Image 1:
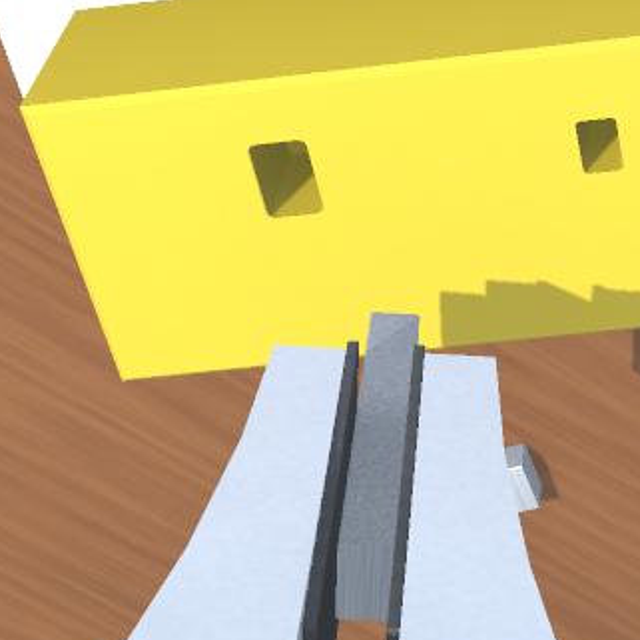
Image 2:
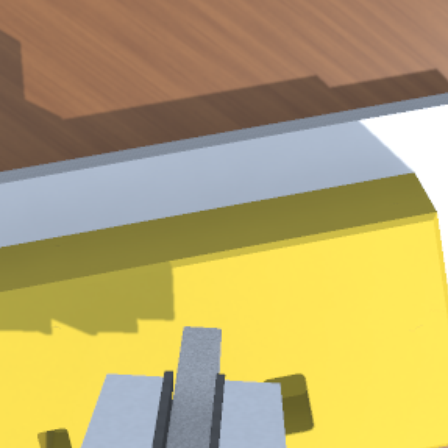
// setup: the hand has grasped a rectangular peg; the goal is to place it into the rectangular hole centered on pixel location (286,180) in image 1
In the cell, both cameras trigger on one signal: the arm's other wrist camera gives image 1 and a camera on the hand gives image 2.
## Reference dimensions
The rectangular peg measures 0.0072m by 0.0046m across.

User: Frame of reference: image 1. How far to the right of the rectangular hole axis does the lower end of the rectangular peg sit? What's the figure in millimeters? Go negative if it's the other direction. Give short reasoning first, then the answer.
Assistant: Tip at (393, 346), rectangular hole at (286, 180)
Gap along the axis ≈ 10.2 mm
Pushed straight in, it lands at (406, 284)
Its miss has a component of 142.2 px to the right
Scale that way ≈ 10.4 px/mm
Offset = 142.2 / 10.4 = 13.7 mm
So: 13.7
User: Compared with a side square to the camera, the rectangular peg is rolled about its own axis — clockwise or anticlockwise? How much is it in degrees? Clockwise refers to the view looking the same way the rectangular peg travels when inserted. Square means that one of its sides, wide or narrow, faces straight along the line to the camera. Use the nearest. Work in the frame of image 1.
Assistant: anticlockwise, 4 deg
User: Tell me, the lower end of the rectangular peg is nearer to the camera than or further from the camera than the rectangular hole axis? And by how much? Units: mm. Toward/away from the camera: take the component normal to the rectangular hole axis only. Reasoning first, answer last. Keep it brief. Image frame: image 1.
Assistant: Image 1: tip at (393, 346), rectangular hole at (286, 180)
Image 2: tip at (201, 353), rectangular hole at (288, 405)
Let g be the gap along the axis, d the offset away from image 1's camera, and s the offset to the right in image 1
s ≈ 13.7 mm
In image 1 it looks 11.9 mm out along the axis: 0.56 g + 0.83 d - 0.06 s = 11.9
In image 2 it looks -7.8 mm out along the axis: 0.41 g - 0.84 d - 0.36 s = -7.8
Solving: g = 10.2 mm, d = 8.4 mm
So: further, 8.4 mm
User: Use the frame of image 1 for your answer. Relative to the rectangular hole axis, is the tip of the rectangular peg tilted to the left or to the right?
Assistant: left
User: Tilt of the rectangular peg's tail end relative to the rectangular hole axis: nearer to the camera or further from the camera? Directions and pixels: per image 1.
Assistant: nearer
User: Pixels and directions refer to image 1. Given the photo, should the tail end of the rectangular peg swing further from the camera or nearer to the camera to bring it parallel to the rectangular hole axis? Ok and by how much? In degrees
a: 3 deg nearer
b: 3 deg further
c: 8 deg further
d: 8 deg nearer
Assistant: c
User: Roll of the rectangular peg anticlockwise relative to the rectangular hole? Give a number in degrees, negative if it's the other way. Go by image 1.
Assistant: -14
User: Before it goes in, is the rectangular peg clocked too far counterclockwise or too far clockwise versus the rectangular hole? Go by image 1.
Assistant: clockwise
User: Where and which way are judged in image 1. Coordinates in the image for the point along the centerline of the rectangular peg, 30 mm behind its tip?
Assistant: (372, 532)
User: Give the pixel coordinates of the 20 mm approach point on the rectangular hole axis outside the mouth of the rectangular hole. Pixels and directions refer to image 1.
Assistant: (247, 302)
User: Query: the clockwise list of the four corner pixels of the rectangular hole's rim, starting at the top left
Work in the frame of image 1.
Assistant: (247, 146), (304, 140), (324, 213), (268, 219)
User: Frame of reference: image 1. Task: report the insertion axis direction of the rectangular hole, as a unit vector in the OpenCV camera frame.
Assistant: [0.00, -0.58, 0.82]
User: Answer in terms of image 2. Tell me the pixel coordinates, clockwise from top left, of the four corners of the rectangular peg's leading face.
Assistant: (183, 326), (221, 328), (219, 380), (181, 378)
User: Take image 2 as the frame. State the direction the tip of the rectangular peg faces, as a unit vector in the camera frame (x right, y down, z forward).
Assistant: [-0.07, -0.47, 0.88]
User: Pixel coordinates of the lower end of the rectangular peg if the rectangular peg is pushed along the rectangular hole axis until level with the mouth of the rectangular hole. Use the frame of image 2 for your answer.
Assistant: (200, 324)
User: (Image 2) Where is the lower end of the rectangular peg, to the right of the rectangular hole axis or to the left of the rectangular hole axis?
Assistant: left
